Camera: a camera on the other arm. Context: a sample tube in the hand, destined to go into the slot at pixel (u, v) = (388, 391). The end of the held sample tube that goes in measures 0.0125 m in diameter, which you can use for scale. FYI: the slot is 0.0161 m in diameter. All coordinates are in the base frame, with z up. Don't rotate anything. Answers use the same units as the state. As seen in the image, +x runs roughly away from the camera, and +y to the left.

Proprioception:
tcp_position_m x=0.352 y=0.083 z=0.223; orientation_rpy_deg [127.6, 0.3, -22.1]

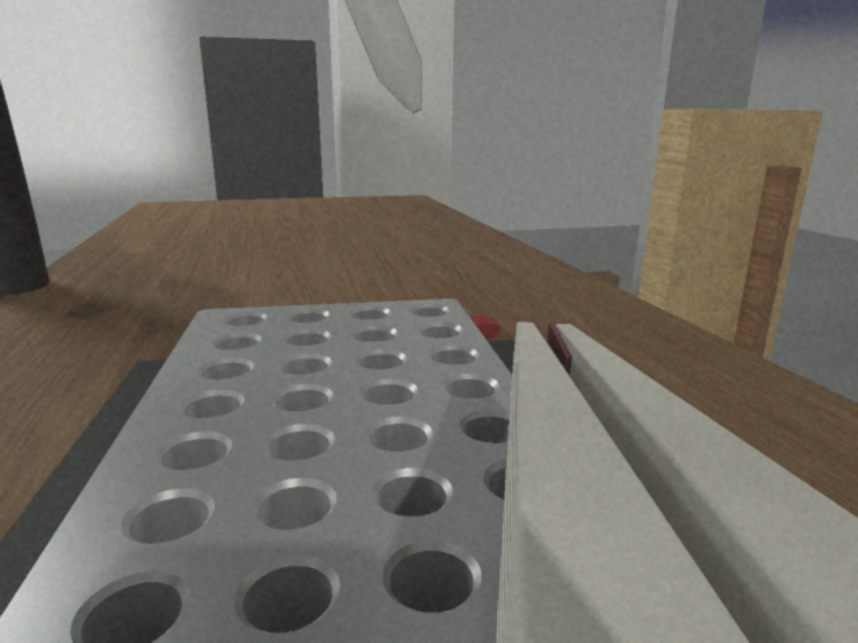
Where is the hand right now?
x=0.352 y=0.083 z=0.223
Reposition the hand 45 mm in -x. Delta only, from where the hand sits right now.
x=-0.045 y=0.000 z=0.000
